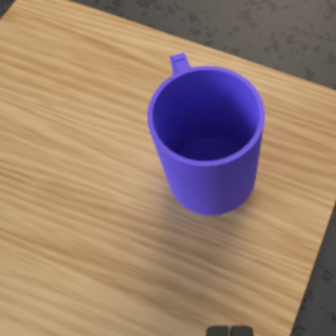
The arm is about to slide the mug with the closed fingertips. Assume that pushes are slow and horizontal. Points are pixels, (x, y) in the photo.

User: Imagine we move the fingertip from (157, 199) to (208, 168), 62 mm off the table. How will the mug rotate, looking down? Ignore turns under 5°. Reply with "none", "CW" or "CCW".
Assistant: CCW
